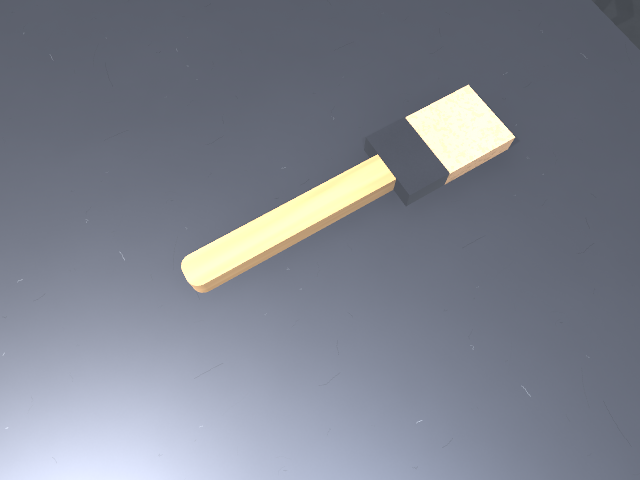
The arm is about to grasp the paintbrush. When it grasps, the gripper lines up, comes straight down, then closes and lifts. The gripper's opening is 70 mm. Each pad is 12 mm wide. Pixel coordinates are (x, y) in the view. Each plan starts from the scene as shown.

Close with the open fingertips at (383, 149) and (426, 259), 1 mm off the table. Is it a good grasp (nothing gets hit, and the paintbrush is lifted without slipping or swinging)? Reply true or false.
false

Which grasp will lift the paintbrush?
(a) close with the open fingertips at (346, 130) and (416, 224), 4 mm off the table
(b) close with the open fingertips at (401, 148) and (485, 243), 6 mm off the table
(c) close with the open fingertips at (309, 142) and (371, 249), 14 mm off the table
(a)

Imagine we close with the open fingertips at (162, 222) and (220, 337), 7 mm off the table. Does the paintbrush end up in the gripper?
Yes.
